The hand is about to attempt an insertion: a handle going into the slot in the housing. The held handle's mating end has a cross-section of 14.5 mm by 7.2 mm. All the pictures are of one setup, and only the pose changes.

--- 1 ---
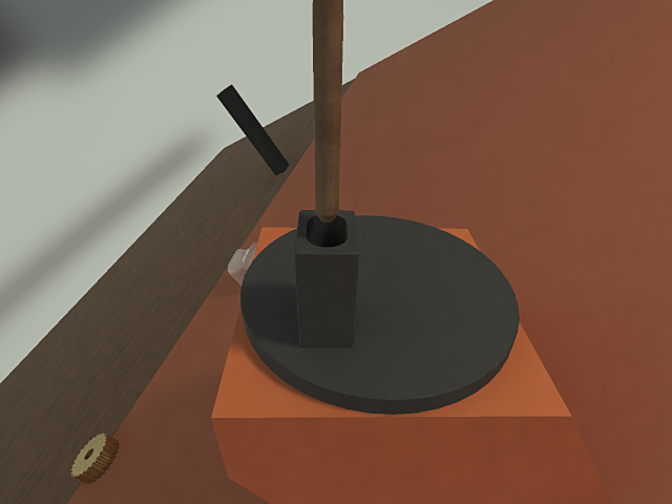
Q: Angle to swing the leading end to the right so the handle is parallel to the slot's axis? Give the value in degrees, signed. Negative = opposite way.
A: 0

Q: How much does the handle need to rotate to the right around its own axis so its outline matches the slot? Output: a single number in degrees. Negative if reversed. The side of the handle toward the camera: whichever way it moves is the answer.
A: 0

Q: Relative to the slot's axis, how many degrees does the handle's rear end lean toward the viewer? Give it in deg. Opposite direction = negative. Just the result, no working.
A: 0

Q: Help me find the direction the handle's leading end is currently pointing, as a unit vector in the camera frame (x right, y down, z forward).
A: [-0.02, 0.82, 0.57]

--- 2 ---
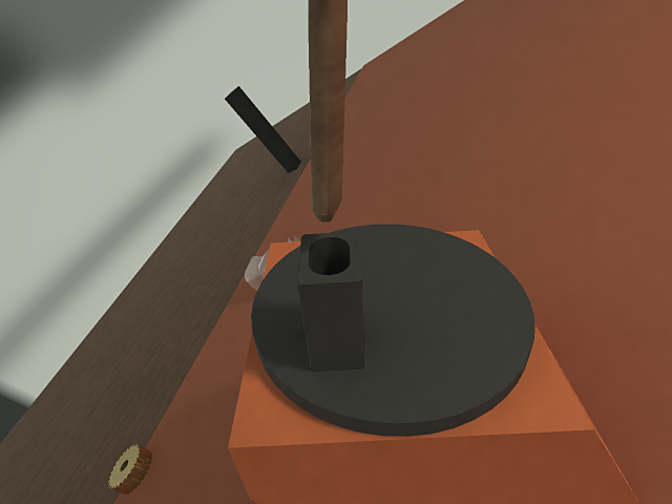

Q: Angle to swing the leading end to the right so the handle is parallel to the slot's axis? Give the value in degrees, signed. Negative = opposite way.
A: 5

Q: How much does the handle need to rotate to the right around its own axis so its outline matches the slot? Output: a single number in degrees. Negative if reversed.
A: 17

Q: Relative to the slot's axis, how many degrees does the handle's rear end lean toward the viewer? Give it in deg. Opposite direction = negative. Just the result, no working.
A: -1

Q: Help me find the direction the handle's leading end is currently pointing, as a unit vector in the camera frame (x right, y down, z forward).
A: [-0.02, 0.82, 0.57]
